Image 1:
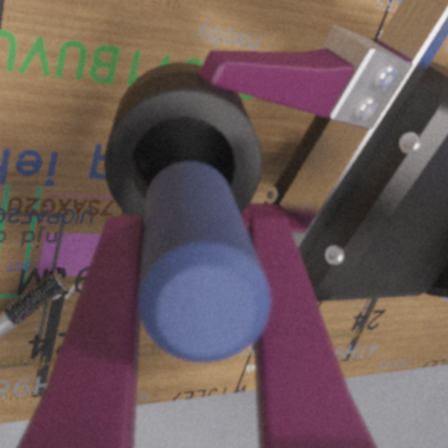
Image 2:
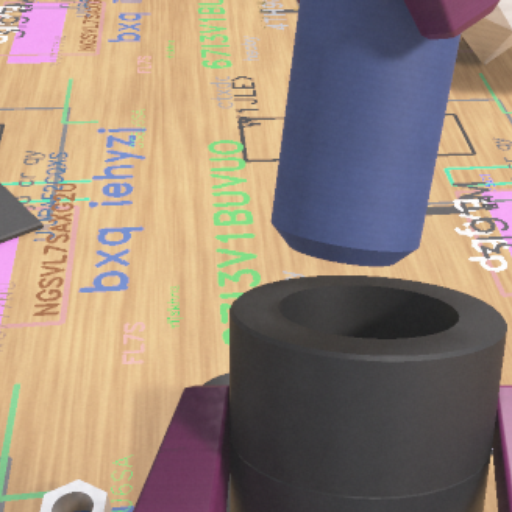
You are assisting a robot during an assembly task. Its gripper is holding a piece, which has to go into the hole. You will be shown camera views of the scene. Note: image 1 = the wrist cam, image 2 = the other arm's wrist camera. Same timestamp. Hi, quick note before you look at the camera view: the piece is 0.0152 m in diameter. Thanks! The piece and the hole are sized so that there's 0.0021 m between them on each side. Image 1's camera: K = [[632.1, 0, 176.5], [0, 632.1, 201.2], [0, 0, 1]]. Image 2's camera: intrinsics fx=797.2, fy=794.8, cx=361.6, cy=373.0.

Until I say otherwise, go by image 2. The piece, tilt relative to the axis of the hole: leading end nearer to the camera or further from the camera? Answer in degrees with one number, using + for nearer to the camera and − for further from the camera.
+2
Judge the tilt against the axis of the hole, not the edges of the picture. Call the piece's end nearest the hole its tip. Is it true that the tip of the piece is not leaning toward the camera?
No
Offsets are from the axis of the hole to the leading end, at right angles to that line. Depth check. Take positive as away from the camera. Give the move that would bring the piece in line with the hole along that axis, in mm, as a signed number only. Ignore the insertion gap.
+2
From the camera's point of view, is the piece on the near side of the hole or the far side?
The near side.
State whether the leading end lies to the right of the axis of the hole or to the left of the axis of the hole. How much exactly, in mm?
3 mm left
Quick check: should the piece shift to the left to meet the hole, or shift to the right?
It should shift to the right.
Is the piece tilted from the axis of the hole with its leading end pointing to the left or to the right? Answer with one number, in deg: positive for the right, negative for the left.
-6
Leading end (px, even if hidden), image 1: (188, 200)
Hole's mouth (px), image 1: (183, 167)
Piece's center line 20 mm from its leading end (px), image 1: (194, 237)
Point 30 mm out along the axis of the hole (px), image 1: (187, 239)
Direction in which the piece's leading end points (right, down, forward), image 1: [-0.03, -0.29, 0.96]
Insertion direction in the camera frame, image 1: [-0.01, -0.39, 0.92]
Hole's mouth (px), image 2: (368, 309)
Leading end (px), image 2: (342, 252)
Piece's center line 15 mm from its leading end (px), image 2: (367, 99)
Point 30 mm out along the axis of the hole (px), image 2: (388, 4)
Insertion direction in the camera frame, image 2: [-0.06, 0.93, 0.36]
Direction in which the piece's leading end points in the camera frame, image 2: [-0.17, 0.93, 0.33]
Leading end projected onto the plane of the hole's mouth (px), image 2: (339, 314)
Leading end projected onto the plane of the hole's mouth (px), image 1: (187, 186)
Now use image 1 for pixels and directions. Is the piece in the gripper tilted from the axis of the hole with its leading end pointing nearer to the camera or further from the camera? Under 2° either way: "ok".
Further
